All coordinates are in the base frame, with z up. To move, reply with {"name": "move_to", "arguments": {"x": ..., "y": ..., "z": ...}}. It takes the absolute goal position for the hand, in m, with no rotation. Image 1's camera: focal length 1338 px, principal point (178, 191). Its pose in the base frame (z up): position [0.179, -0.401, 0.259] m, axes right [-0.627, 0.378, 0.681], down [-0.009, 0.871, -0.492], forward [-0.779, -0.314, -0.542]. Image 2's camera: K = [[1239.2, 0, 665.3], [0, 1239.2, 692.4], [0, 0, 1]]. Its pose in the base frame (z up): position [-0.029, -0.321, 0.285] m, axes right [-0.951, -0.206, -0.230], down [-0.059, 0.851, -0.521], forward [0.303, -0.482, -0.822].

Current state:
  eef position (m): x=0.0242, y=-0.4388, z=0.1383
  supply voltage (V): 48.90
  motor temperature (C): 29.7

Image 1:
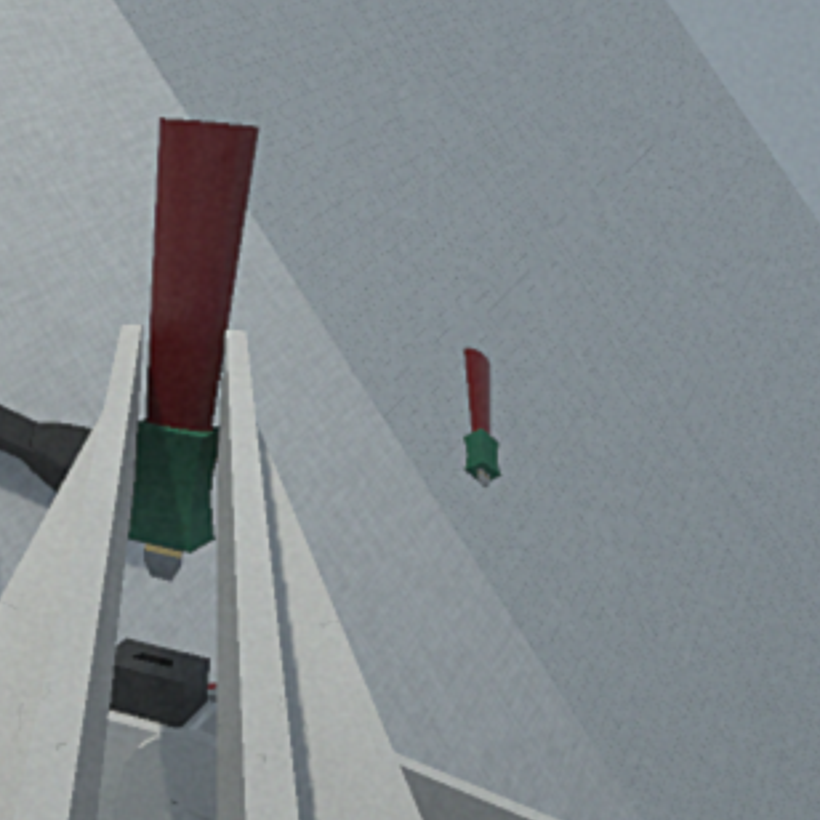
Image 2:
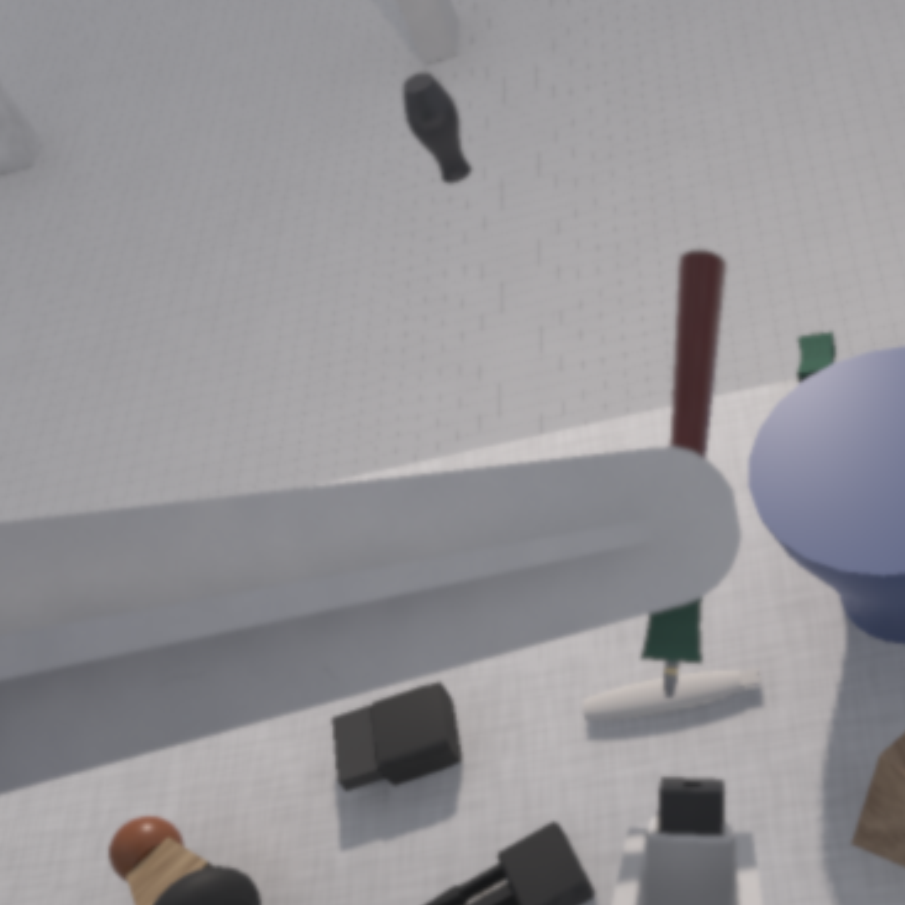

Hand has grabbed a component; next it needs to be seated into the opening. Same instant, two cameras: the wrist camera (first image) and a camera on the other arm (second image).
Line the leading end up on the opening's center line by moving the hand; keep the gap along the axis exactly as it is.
{"name": "move_to", "arguments": {"x": 0.0208, "y": -0.4405, "z": 0.1359}}
